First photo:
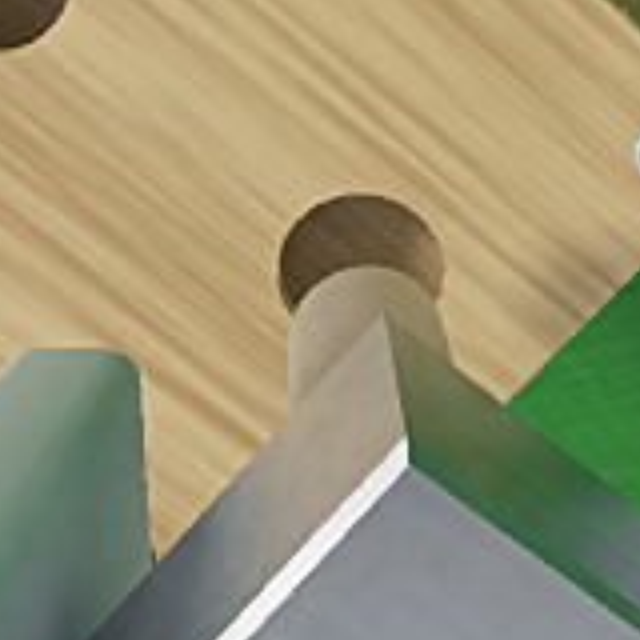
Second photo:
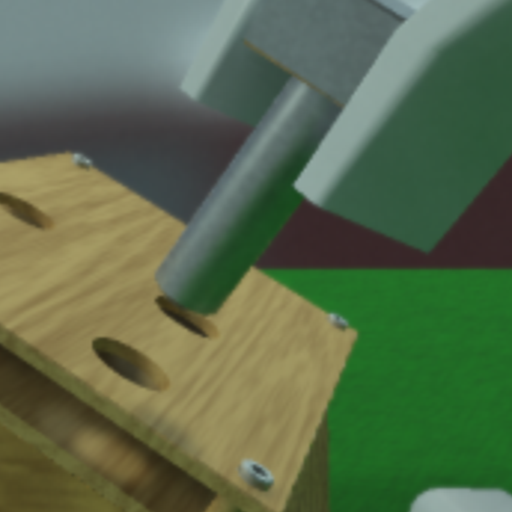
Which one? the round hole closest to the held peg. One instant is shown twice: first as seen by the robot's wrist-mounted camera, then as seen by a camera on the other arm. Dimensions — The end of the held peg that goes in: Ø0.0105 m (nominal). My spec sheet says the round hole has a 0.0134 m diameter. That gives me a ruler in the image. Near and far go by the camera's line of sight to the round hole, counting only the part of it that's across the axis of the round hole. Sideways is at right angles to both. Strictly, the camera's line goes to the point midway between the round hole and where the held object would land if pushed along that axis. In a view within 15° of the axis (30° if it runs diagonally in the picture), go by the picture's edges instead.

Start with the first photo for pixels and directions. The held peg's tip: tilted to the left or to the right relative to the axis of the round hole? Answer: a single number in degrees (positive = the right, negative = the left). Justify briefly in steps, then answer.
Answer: Tip at [366, 332]
30 mm back along its center line: [401, 582]
If it were straight, that would be at [330, 575]
The difference has a component of 71.4 px to the right
At about 21.28 px/mm, that's 71.4 / 21.28 = 3.4 mm
Its back end leans asin(3.4 / 30) = 7° that way, so its tip points to the left
Answer: -7
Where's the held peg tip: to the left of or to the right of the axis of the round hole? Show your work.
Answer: Tip at [366, 332], round hole at [361, 274]
Gap along the axis ≈ 13.0 mm
Pushed straight in, it lands at [375, 270]
Its miss has a component of 13.3 px to the right
Scale that way ≈ 12.62 px/mm
Offset = 13.3 / 12.62 = 1.1 mm
Answer: Right
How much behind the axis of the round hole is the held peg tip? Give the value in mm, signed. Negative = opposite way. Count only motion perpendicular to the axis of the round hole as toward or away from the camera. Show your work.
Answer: The first photo: tip at [366, 332], round hole at [361, 274]
The second photo: tip at [182, 297], round hole at [131, 363]
Let g be the gap along the axis, d the offset away from the first photo's camera, and s the offset to the right in the first photo
s ≈ 1.1 mm
In the first photo it looks 3.9 mm out along the axis: 0.34 g + 0.94 d - 0.01 s = 3.9
In the second photo it looks 11.9 mm out along the axis: 0.94 g - 0.15 d - 0.31 s = 11.9
Solving: g = 12.9 mm, d = -0.5 mm
Answer: -0.5
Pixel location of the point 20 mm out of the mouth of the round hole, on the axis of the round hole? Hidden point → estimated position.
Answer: [342, 379]
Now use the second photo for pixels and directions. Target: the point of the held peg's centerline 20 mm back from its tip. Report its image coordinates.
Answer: [265, 182]
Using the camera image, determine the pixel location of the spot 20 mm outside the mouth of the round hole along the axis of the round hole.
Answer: [203, 251]
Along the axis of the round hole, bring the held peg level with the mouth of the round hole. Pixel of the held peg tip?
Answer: [136, 368]
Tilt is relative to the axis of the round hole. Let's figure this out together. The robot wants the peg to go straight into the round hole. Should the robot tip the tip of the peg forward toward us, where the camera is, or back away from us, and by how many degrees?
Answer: Forward toward us, 6 degrees.
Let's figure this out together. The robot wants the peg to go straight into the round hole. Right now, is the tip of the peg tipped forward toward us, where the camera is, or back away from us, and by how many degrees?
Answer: Back away from us, 6 degrees.
